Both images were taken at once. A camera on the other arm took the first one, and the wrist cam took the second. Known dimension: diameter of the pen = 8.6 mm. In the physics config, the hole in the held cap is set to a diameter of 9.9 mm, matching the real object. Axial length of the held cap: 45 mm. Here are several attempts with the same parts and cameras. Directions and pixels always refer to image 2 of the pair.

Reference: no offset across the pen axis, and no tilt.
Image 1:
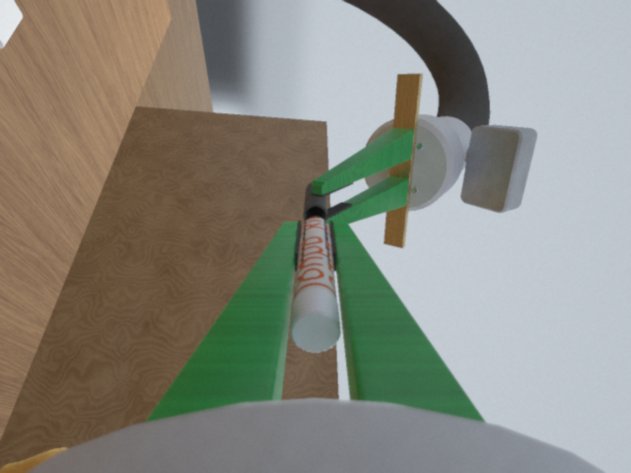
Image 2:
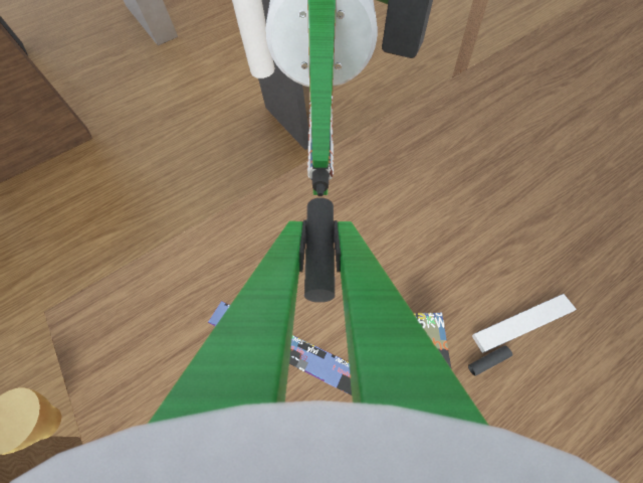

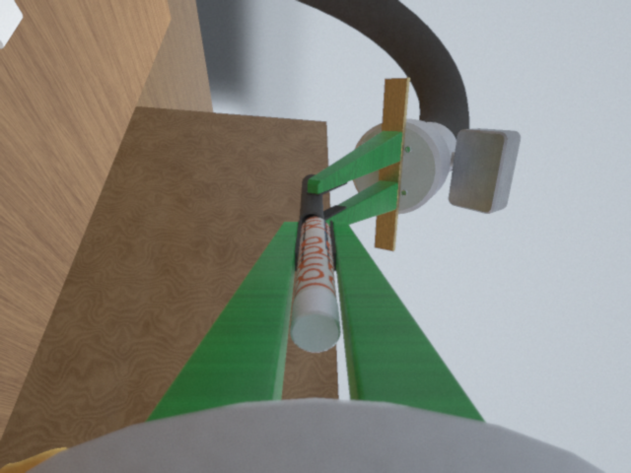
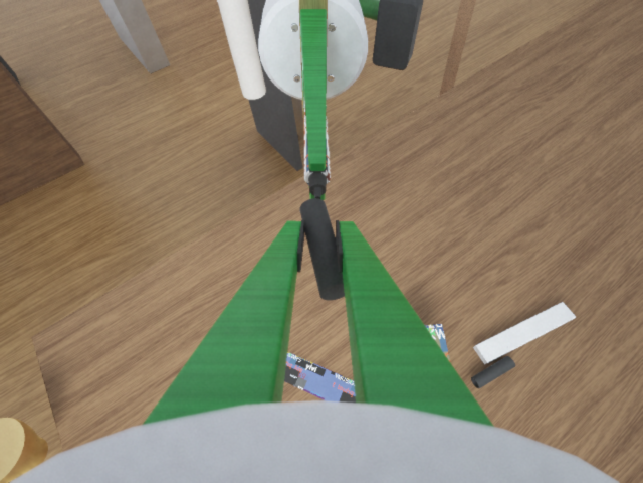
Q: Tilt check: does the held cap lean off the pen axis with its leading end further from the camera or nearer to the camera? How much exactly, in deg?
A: 0 degrees
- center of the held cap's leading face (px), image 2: (312, 207)
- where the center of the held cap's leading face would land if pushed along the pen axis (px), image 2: (312, 201)
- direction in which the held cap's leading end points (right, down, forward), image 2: [-0.21, -0.79, 0.58]
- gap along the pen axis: 3.7 mm

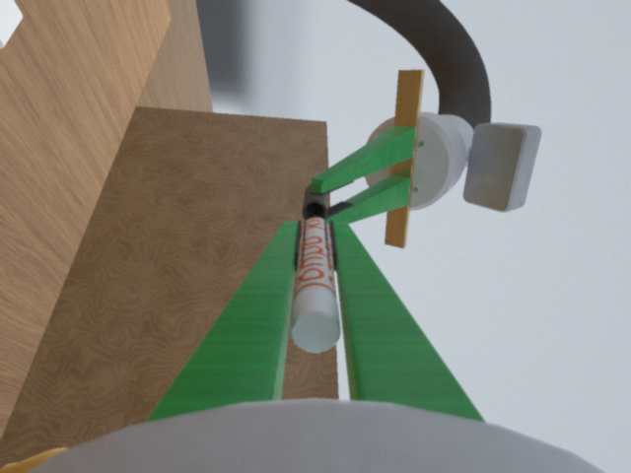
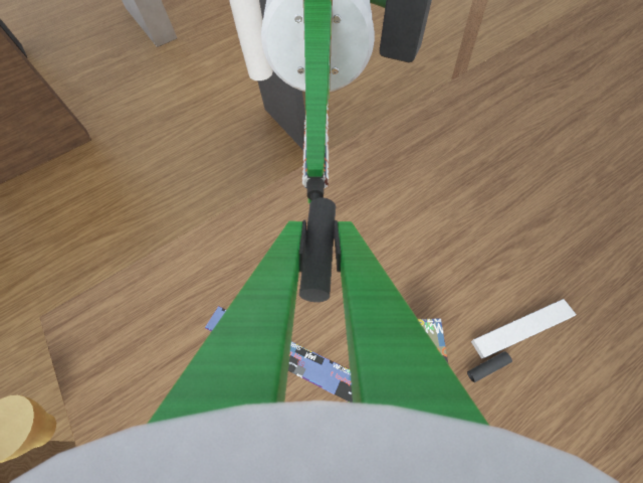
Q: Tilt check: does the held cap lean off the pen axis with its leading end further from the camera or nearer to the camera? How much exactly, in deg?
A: 0 degrees
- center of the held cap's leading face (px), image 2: (322, 205)
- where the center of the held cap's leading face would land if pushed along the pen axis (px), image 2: (322, 204)
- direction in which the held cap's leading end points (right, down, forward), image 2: [0.07, -0.83, 0.55]
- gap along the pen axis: 0.6 mm

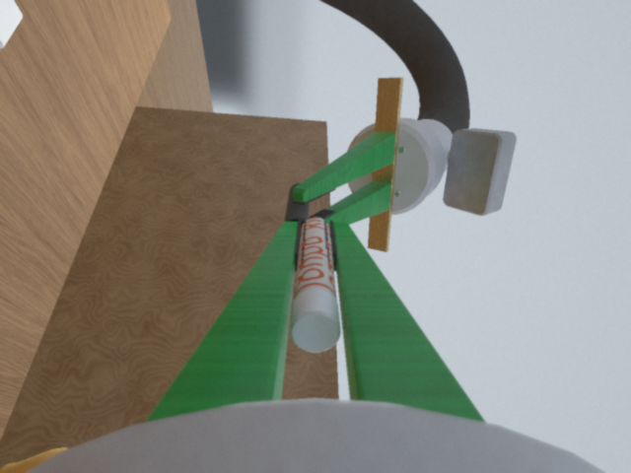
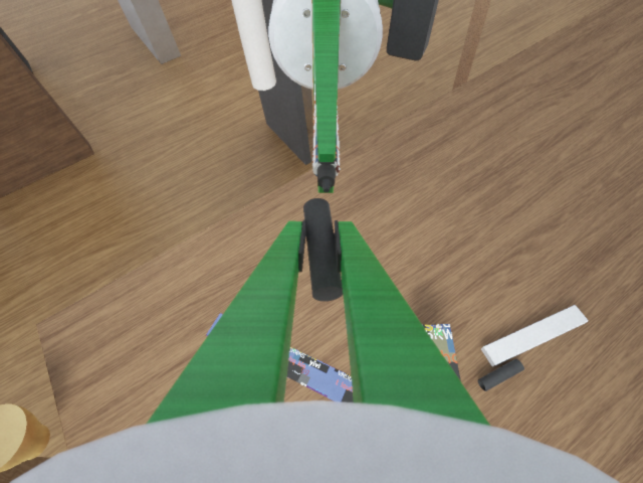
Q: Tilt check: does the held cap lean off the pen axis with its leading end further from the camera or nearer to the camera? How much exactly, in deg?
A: 0 degrees
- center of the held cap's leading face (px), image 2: (316, 206)
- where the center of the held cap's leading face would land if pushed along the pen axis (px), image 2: (316, 205)
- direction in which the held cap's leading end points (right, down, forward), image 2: [-0.11, -0.81, 0.58]
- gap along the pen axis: 1.0 mm

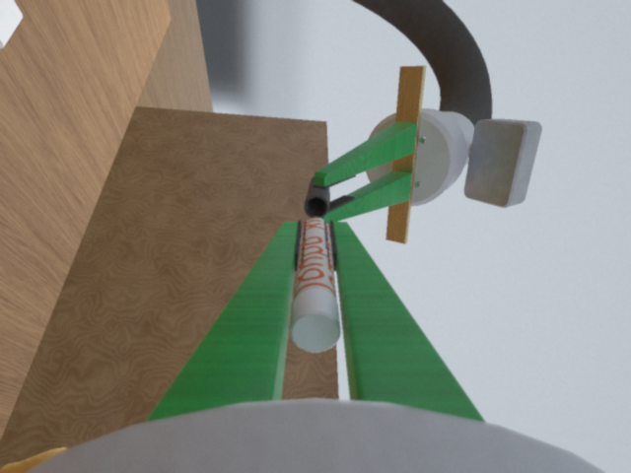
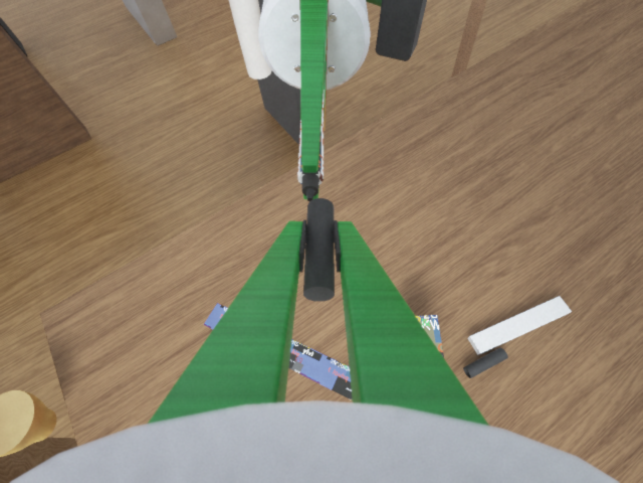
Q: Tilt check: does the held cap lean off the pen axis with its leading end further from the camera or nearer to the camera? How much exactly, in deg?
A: 3 degrees further
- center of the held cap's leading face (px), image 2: (320, 206)
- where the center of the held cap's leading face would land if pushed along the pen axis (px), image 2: (320, 199)
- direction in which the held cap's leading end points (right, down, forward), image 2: [0.01, -0.81, 0.59]
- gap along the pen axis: 4.4 mm
